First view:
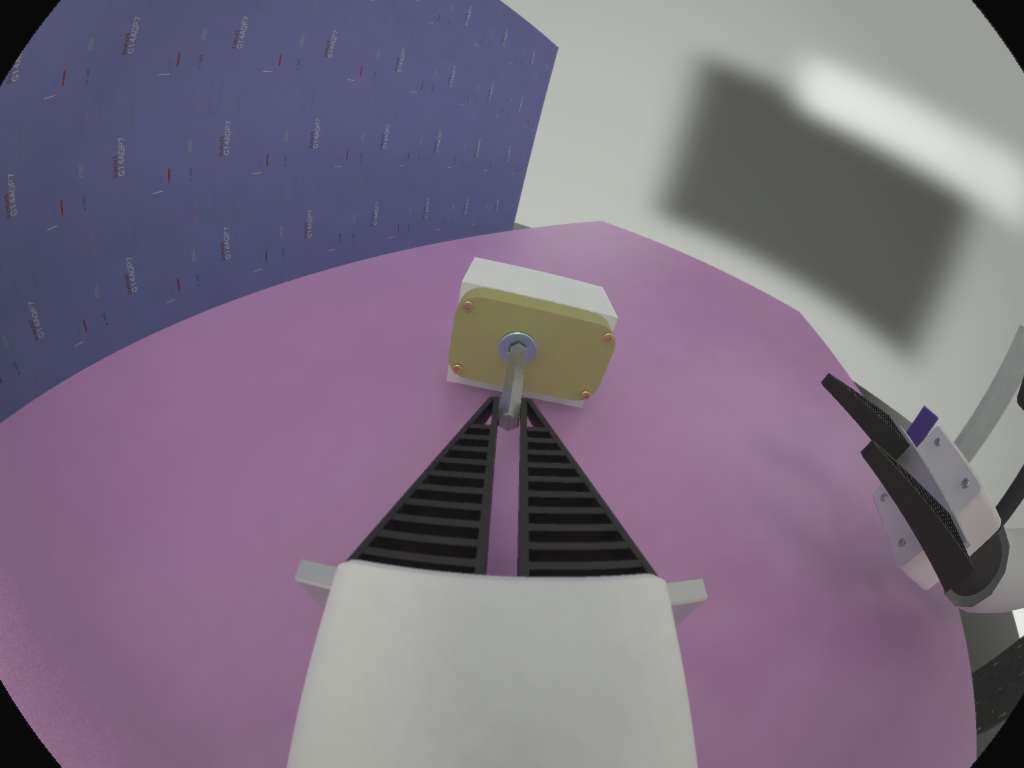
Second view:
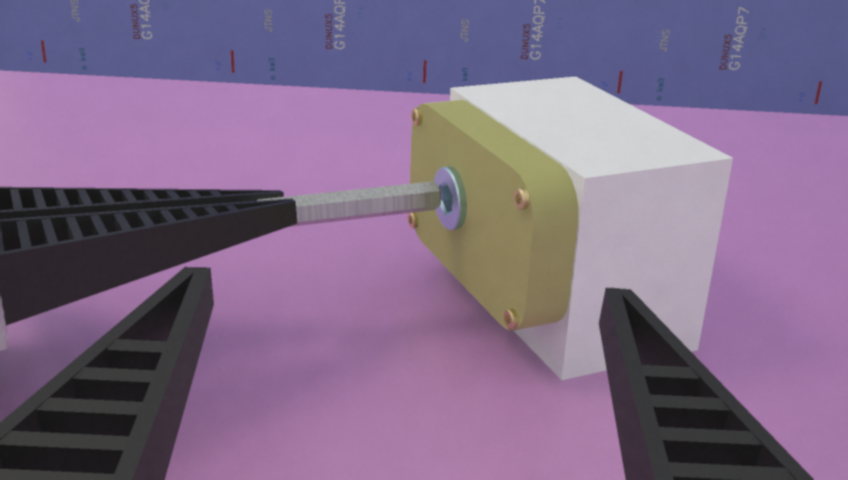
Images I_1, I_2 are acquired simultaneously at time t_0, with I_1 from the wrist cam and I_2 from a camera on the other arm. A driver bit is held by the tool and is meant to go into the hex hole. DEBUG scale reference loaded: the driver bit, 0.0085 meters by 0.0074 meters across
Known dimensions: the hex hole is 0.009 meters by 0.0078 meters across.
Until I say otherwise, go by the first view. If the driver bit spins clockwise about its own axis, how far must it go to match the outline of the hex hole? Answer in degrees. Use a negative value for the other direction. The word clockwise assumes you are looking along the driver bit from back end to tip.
10
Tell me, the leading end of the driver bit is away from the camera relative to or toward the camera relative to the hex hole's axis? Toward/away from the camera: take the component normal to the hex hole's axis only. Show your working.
The first view: tip at x=518, y=350, hex hole at x=517, y=350
The second view: tip at x=436, y=195, hex hole at x=445, y=198
Let g be the gap along the axis, d the offset away from the first view's camera, and s the offset to the right in the first view
s ≈ 0.5 mm
In the first view it looks 0.2 mm out along the axis: 0.49 g + 0.87 d = 0.2
In the second view it looks 2.3 mm out along the axis: 0.92 g + 0.1 d - 0.38 s = 2.3
Solving: g = 2.9 mm, d = -1.4 mm
=> toward
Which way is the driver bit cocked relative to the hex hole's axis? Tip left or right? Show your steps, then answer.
Tip at x=518, y=350
50 mm back along its center line: x=508, y=418
If it were straight, that would be at x=514, y=420
The difference has a component of 5.8 px left
At about 2.82 px/mm, that's 5.8 / 2.82 = 2.1 mm
Its back end leans asin(2.1 / 50) = 2° that way, so its tip points right
=> right
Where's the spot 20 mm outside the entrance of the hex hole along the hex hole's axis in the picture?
x=516, y=373
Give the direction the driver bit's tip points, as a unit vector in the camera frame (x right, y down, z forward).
[0.07, -0.55, 0.83]
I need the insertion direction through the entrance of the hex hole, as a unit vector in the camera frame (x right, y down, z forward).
[0.03, -0.57, 0.82]
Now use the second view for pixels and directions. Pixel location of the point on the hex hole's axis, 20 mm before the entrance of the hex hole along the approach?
x=381, y=207
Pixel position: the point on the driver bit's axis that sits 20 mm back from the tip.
x=370, y=202
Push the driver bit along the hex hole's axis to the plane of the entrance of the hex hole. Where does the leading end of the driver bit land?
x=446, y=194
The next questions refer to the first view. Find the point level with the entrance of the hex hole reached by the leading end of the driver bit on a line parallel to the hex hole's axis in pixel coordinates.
x=518, y=347
